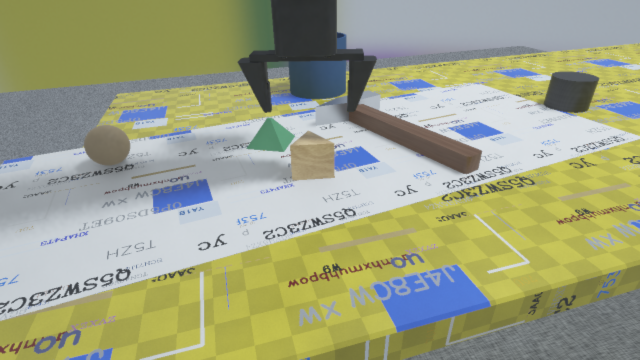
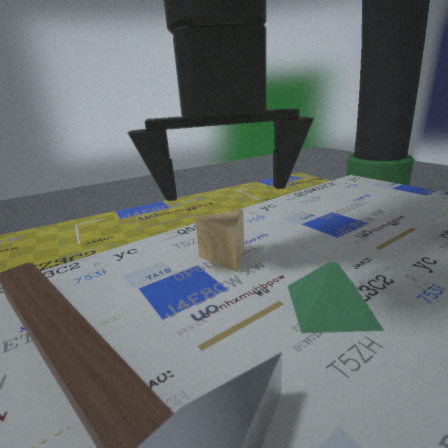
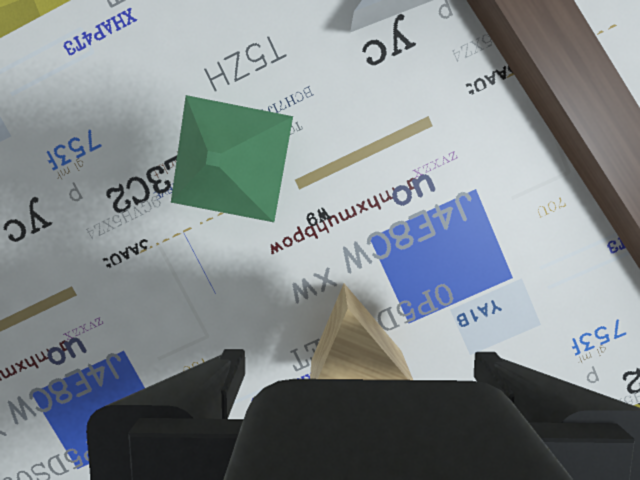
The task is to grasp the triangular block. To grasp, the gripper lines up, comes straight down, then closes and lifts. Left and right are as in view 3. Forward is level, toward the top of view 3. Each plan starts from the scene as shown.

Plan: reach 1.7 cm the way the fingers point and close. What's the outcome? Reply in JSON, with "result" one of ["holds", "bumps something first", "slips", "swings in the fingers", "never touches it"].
{"result": "never touches it"}

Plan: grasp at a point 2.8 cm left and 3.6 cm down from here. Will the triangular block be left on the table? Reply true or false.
true
